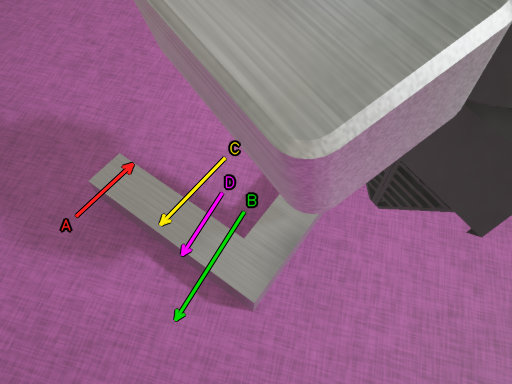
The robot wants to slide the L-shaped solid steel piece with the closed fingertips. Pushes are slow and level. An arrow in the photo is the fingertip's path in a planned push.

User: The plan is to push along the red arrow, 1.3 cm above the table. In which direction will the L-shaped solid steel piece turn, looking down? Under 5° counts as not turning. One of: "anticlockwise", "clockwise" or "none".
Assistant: clockwise
